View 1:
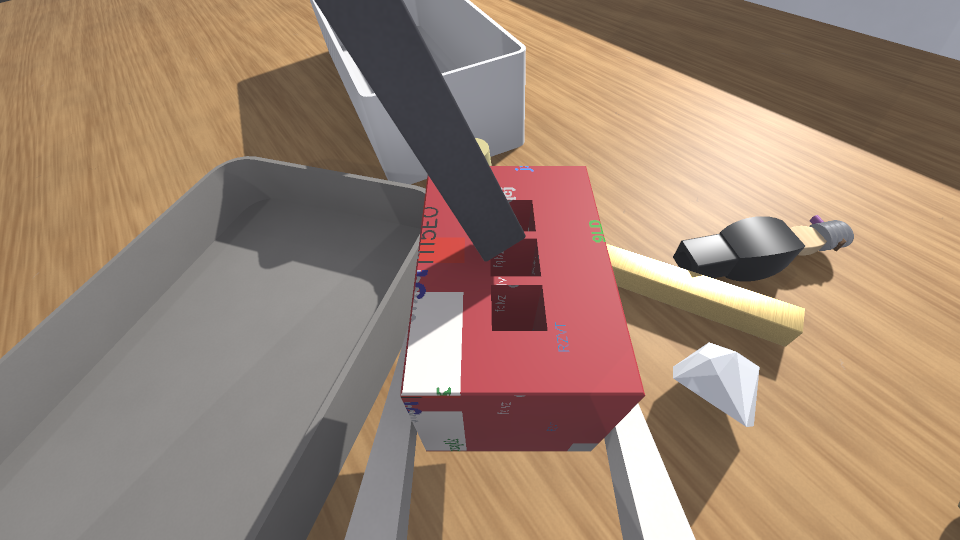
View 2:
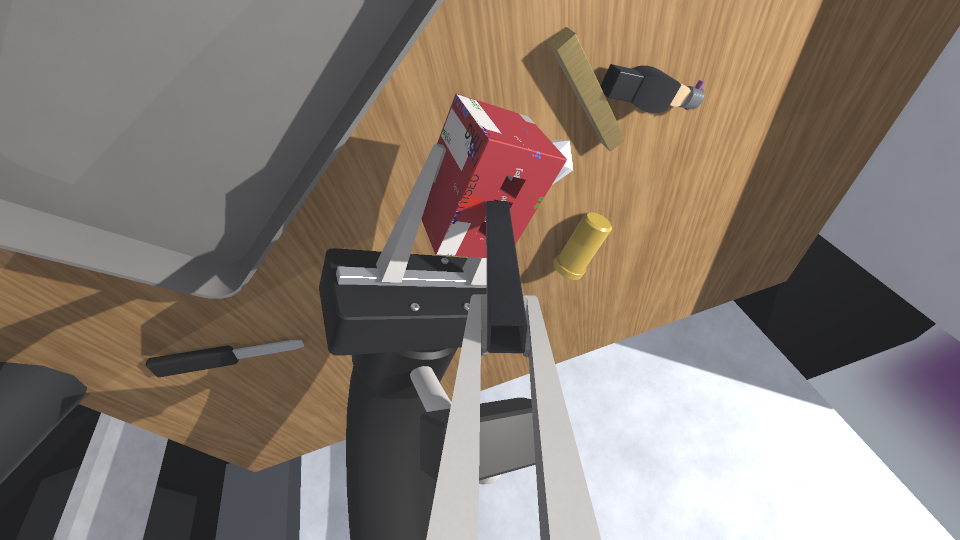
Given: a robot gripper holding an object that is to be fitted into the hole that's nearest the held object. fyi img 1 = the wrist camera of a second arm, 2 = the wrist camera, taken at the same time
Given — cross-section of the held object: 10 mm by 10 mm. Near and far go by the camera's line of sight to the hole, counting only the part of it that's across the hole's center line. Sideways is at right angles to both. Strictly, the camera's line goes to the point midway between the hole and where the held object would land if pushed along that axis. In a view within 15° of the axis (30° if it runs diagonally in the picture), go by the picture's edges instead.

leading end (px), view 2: [497, 211]
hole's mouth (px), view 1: [514, 256]
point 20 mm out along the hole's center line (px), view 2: [516, 238]

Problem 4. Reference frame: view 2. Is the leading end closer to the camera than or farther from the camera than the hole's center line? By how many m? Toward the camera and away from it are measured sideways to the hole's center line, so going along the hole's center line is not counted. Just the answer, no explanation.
closer, 0.0041 m

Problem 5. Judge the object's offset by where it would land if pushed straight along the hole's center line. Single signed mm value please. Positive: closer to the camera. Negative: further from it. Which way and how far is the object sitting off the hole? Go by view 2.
4.1
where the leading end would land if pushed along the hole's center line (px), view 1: [497, 250]

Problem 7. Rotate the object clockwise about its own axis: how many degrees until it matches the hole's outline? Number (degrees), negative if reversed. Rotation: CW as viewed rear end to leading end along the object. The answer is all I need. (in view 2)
21.0
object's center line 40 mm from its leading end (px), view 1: [388, 51]
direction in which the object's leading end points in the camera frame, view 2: [0.01, -0.50, 0.86]

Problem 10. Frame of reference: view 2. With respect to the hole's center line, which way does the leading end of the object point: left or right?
right

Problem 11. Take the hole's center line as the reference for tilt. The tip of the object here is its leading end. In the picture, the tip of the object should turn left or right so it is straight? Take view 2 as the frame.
left
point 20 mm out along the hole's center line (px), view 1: [522, 186]
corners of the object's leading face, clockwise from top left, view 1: [471, 238], [509, 215], [527, 236], [485, 262]
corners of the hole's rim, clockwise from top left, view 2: [494, 199], [513, 202], [503, 220], [484, 218]
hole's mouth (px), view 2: [498, 210]
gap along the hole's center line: 0.0041 m

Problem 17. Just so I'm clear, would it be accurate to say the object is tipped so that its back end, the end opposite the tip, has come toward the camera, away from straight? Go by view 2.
Yes

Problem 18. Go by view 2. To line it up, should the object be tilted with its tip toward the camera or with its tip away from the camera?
Tilt it 26.0° with its tip toward the camera.
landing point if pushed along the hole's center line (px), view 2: [494, 206]
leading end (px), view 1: [497, 237]
